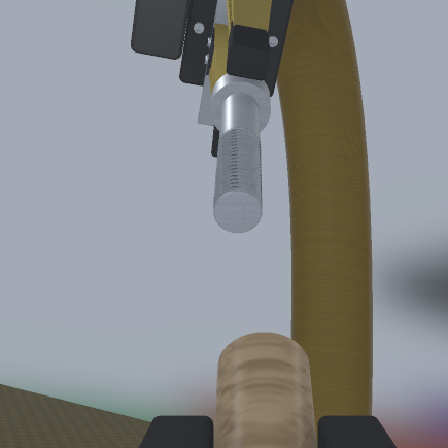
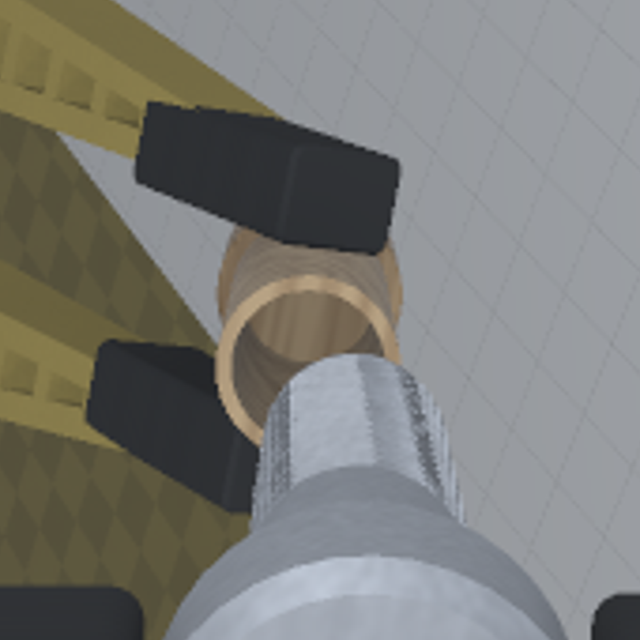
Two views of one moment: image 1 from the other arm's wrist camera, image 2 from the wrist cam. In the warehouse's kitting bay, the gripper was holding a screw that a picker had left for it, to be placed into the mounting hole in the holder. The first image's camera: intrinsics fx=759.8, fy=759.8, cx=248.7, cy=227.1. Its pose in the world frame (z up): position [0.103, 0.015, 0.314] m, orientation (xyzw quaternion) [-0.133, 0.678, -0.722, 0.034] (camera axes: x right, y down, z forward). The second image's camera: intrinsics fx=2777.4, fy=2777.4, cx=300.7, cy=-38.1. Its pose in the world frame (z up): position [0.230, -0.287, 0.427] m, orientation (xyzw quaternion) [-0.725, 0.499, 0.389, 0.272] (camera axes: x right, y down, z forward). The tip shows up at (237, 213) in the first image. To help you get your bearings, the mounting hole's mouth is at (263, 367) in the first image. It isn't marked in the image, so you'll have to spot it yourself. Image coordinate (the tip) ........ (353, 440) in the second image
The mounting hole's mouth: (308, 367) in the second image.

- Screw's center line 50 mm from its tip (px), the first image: (240, 126)
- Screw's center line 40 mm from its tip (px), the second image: (360, 594)
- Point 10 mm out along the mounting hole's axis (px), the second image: (308, 388)
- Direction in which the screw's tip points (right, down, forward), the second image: [0.01, -0.02, 1.00]
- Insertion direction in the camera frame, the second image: [0.01, -0.02, 1.00]
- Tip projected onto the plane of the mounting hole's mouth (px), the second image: (345, 313)
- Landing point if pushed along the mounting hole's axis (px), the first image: (233, 377)

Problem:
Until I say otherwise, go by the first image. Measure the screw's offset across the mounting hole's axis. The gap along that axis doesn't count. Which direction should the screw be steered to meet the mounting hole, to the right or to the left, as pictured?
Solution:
It should be steered to the right.

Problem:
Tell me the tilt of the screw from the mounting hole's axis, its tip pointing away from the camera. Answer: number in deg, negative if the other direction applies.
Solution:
0

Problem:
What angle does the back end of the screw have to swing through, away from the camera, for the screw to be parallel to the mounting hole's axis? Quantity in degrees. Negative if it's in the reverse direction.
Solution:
0

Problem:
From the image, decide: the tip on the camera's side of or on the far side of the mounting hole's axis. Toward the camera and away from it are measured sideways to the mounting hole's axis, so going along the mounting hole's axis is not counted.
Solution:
Far side

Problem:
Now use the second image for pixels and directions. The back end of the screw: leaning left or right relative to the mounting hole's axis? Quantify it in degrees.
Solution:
0°

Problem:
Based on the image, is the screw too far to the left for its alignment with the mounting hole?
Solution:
No

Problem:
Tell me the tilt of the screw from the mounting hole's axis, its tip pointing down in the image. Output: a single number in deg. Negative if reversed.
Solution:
0
